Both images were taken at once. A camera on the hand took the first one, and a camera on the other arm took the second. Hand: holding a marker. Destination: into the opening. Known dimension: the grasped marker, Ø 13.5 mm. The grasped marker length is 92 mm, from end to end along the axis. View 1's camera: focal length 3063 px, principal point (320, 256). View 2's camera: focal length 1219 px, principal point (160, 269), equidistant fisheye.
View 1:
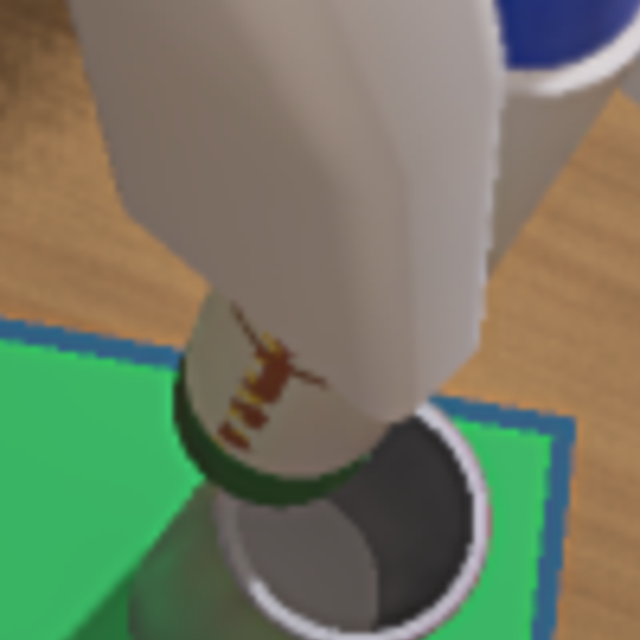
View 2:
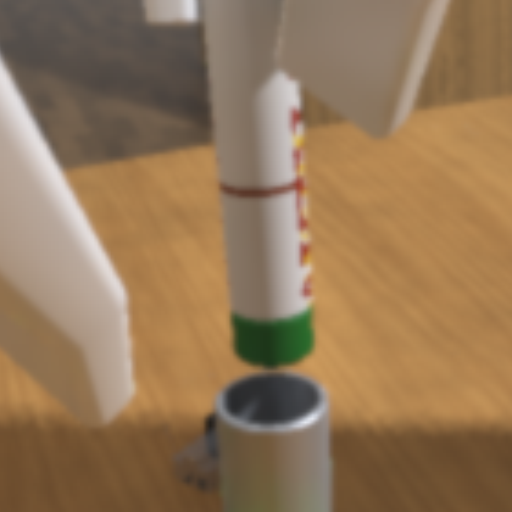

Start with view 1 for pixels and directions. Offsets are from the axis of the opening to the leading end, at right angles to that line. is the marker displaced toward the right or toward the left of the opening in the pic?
toward the left
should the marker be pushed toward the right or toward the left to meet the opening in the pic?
toward the right
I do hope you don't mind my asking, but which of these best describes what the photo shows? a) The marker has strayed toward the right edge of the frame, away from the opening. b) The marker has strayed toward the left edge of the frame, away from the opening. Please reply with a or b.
b
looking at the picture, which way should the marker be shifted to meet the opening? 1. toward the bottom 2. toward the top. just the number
1
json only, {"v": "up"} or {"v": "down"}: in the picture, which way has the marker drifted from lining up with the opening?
{"v": "up"}
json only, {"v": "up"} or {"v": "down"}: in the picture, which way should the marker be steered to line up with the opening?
{"v": "down"}
